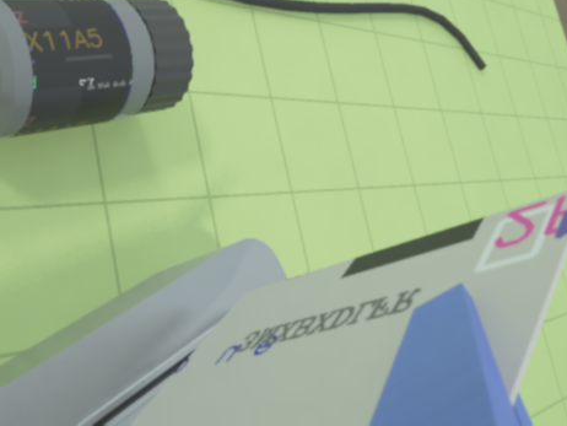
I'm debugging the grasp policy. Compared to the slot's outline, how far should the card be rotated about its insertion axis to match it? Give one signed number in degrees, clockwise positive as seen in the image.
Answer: 11.6°
